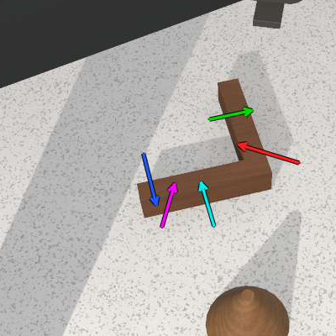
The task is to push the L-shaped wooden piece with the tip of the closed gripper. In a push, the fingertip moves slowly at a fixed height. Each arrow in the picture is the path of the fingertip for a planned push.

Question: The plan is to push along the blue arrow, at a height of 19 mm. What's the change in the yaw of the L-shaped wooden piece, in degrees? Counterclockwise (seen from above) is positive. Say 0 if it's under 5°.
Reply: 16
